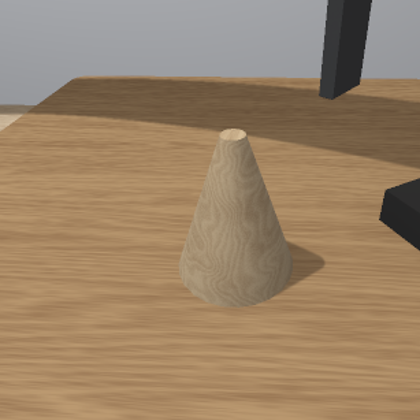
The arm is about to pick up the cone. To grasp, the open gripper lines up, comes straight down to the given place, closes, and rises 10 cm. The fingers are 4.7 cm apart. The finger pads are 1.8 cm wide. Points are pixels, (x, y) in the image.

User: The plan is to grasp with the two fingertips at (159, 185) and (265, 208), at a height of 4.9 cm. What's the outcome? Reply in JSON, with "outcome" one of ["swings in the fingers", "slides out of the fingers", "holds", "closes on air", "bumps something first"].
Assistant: {"outcome": "slides out of the fingers"}
